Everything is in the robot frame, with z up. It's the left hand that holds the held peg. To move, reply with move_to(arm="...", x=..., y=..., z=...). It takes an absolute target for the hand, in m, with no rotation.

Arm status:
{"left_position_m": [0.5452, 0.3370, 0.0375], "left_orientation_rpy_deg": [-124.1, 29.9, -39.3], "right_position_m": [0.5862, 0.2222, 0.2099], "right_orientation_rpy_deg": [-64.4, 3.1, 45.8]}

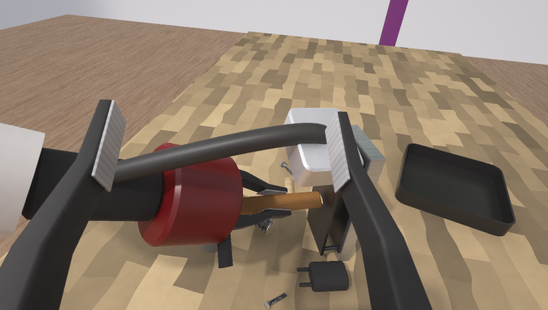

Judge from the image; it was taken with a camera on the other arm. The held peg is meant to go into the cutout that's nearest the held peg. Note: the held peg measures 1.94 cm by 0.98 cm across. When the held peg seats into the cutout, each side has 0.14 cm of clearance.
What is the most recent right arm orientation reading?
[-64.4, 3.1, 45.8]
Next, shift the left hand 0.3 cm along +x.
move_to(arm="left", x=0.5482, y=0.3370, z=0.0375)
